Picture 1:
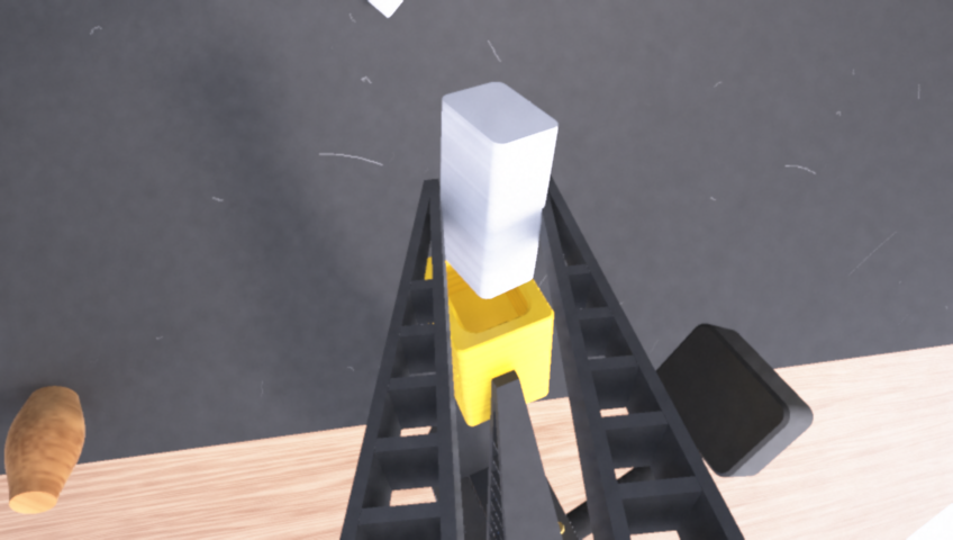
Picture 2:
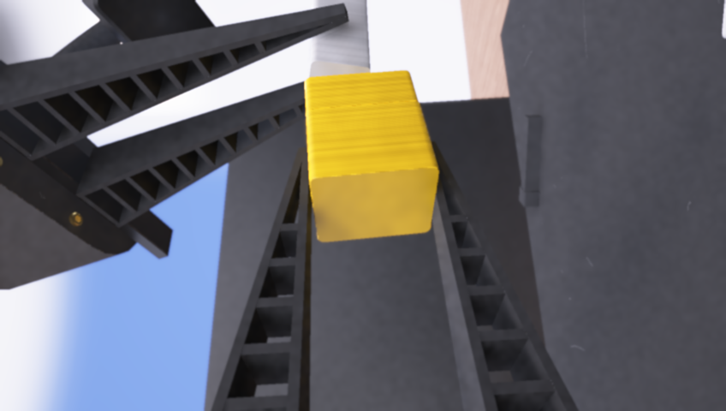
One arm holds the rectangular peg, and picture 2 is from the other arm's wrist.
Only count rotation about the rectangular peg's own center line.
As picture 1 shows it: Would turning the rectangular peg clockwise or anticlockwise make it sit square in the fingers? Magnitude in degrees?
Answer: 30° clockwise
